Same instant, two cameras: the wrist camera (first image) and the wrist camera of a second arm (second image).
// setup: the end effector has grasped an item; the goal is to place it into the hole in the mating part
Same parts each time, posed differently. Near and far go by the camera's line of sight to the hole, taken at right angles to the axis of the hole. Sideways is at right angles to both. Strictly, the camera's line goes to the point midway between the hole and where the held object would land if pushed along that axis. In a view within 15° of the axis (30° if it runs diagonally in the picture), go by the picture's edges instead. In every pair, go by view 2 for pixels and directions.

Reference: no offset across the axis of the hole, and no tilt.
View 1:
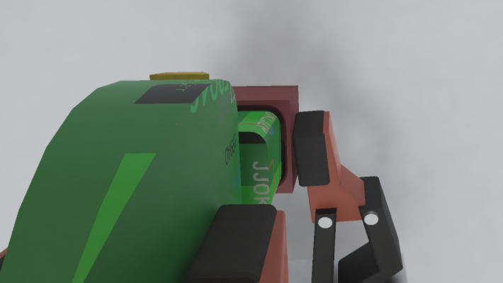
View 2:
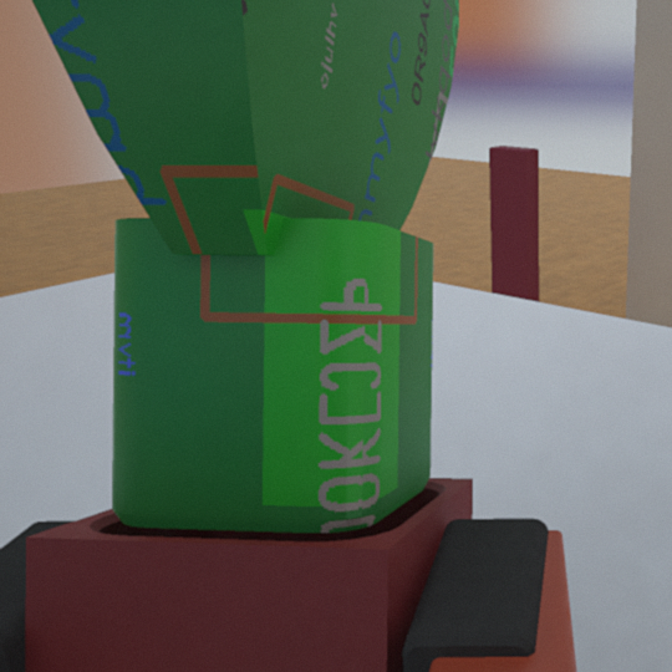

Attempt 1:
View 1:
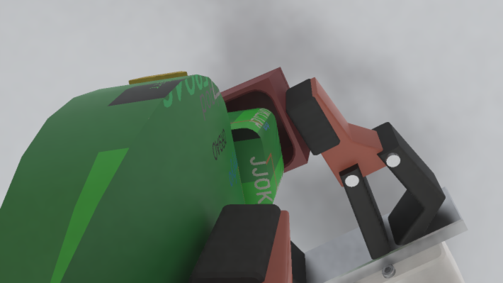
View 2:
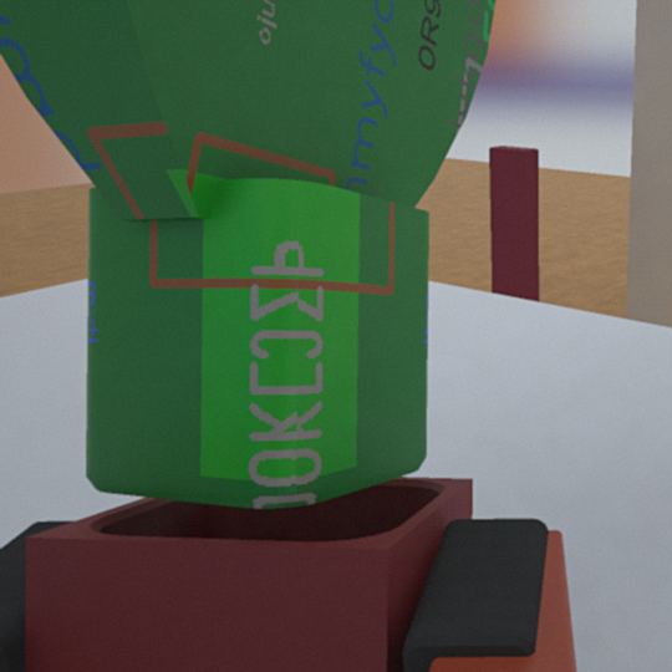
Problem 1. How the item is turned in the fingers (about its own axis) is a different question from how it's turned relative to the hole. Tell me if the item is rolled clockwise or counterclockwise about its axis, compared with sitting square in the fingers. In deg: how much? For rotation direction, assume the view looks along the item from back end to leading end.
Counterclockwise, 8°
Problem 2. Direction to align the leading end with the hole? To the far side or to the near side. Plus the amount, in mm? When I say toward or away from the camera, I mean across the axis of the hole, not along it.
Far side, 1.2 mm

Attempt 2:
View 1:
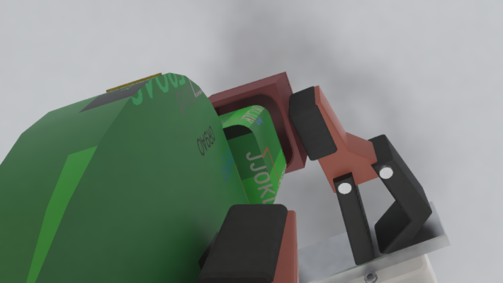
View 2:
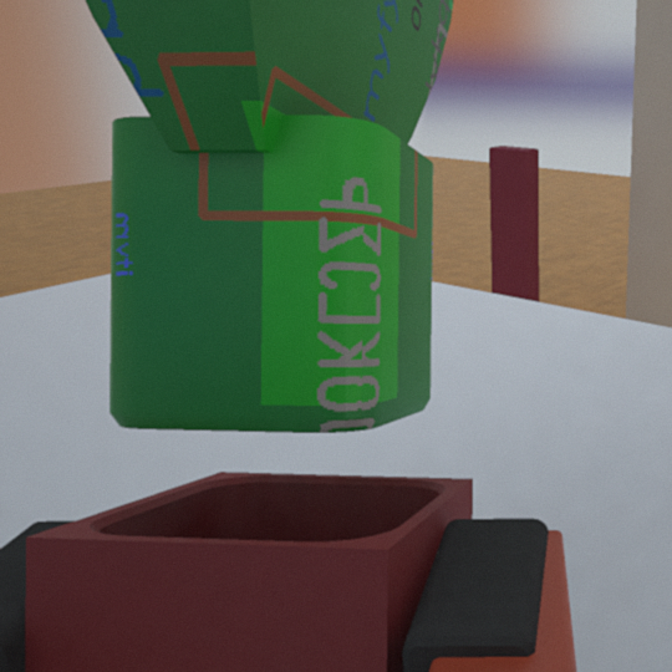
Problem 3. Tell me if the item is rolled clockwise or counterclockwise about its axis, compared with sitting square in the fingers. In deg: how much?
Counterclockwise, 17°
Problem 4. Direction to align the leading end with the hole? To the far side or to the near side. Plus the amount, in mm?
Far side, 0.5 mm

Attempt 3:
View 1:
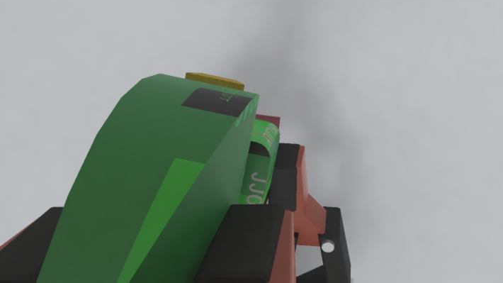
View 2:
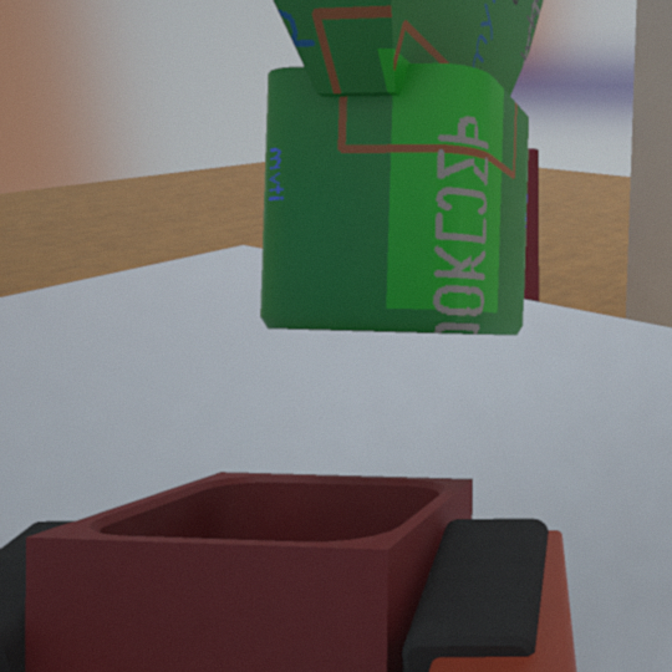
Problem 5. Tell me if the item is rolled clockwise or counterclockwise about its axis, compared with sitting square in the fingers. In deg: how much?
Clockwise, 13°
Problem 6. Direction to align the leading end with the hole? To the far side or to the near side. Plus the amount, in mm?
Near side, 8.8 mm

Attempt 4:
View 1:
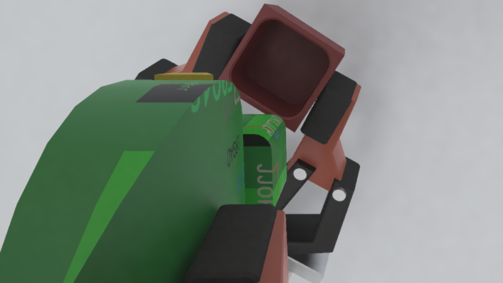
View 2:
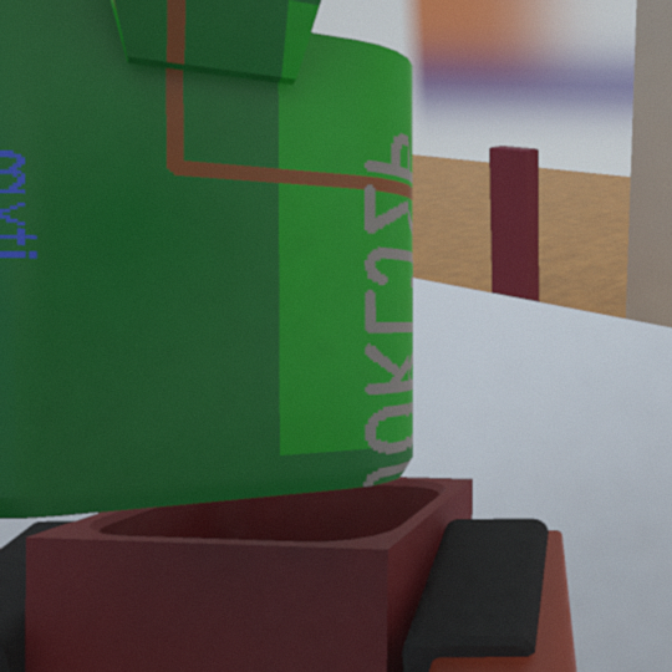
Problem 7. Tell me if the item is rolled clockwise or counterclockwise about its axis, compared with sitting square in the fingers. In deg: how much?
Clockwise, 1°
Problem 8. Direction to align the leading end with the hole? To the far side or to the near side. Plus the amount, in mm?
Far side, 24.5 mm

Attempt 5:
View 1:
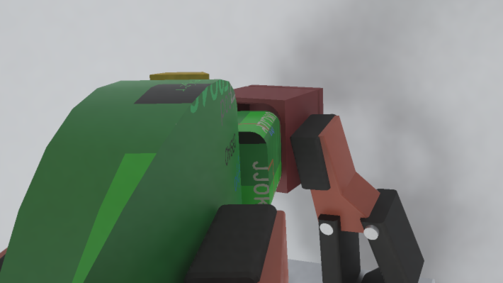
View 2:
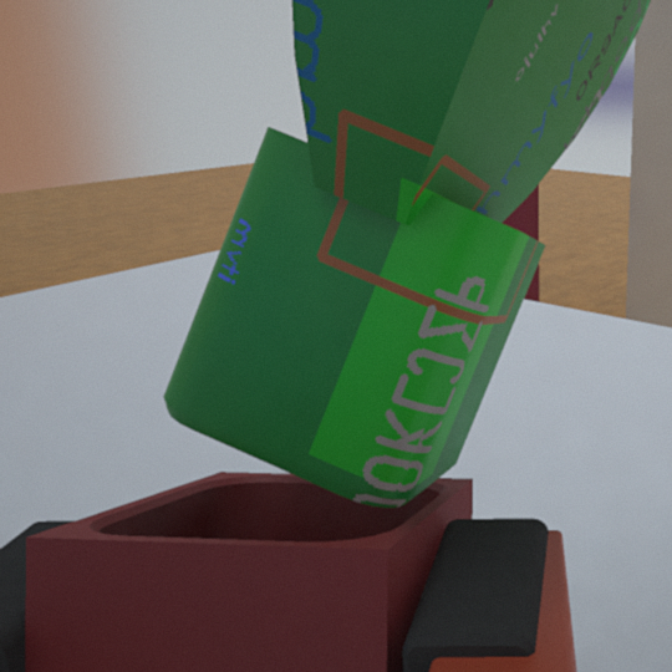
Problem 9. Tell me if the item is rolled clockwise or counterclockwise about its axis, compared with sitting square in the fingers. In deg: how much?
0°
